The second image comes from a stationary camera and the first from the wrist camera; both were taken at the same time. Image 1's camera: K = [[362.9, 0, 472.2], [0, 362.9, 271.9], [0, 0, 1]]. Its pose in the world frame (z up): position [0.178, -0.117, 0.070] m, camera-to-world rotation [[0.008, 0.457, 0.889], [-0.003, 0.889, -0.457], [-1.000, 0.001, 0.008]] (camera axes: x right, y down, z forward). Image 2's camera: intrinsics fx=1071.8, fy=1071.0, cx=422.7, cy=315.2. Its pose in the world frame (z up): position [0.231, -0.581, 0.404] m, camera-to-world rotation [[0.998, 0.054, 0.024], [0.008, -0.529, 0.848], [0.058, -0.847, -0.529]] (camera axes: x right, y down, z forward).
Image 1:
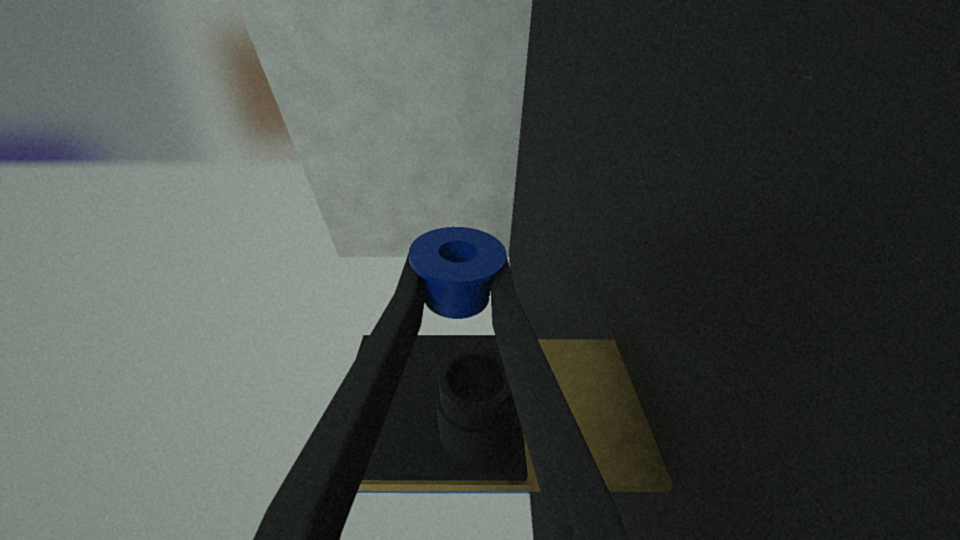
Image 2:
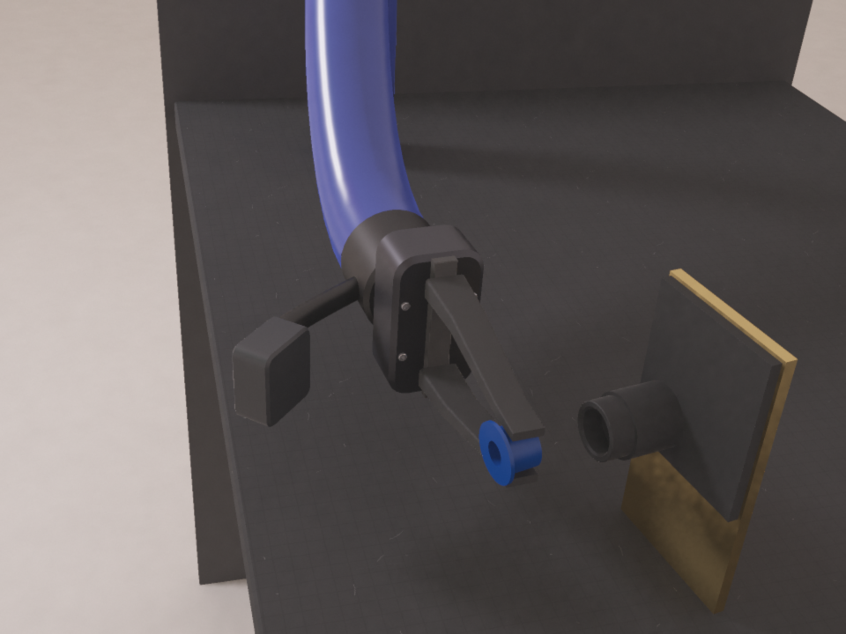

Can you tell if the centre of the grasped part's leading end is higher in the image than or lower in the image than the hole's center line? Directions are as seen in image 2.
higher
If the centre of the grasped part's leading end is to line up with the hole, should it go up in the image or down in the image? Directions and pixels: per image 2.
down
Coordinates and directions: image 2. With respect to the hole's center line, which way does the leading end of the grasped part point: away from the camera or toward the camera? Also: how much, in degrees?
2° toward
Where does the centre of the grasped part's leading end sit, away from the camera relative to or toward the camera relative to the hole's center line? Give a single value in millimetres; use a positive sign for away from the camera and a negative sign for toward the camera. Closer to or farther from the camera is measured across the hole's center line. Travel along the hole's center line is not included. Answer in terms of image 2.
-8
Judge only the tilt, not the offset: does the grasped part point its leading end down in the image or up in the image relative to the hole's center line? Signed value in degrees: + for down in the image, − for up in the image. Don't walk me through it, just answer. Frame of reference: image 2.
-3
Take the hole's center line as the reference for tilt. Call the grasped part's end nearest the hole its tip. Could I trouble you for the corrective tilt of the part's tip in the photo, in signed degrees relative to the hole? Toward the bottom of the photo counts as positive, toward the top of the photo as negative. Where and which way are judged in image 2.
+3°
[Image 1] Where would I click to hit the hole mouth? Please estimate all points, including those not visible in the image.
[476, 375]
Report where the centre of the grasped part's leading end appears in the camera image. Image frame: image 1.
[456, 295]
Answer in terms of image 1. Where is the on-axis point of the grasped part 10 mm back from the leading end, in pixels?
[457, 273]
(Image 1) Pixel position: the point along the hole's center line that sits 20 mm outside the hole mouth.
[476, 343]
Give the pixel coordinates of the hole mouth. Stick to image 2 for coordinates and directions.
[594, 431]
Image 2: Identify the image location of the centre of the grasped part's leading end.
[529, 442]
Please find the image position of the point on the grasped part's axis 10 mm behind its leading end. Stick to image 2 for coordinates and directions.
[511, 448]
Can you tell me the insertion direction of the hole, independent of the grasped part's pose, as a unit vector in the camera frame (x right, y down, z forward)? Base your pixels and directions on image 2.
[0.90, -0.18, 0.39]
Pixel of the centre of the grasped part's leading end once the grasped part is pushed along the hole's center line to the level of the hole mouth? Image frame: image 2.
[600, 424]
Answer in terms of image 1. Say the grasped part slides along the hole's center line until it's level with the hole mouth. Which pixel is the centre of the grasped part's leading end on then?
[459, 368]
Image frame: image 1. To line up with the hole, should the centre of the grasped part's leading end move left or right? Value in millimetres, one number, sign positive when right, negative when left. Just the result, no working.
7
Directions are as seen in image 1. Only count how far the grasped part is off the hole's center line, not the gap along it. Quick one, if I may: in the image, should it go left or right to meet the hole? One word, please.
right
